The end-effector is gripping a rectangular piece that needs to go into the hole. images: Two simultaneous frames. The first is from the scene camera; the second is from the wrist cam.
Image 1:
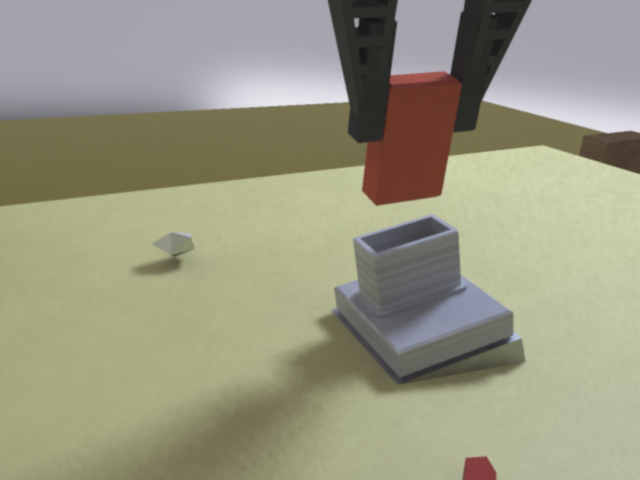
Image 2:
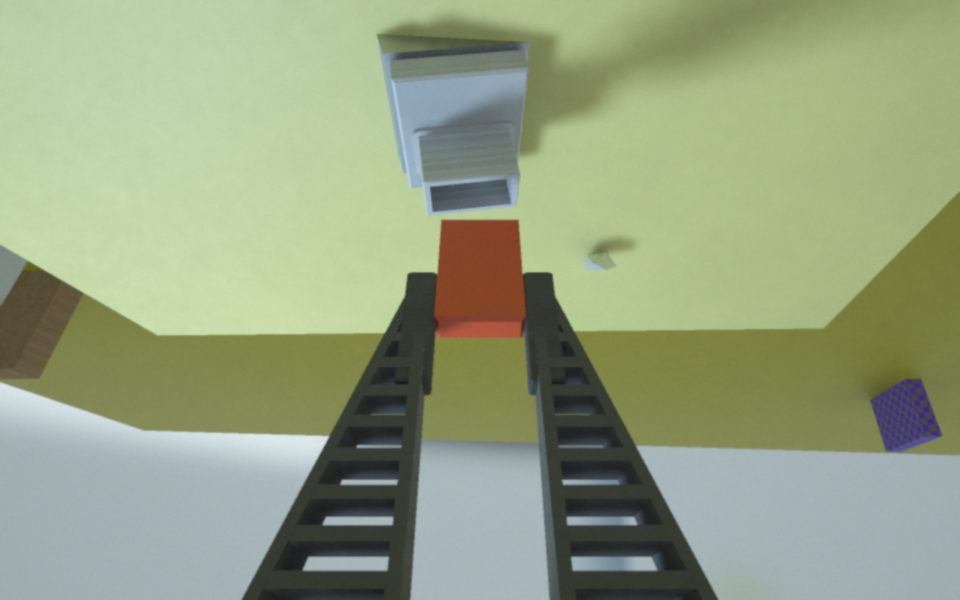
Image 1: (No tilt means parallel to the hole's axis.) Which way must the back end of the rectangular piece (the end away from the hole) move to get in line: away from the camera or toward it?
Away from the camera
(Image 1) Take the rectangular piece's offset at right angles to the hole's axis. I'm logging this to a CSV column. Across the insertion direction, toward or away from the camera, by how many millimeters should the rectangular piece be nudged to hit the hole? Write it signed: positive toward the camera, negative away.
-0.9
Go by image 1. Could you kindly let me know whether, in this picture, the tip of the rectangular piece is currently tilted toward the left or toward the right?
The tip is tilted toward the left.
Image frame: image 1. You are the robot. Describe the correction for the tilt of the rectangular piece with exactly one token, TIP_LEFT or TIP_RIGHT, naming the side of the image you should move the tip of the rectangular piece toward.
TIP_RIGHT
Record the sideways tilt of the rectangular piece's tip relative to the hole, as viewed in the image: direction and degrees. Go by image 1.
Left, 12°
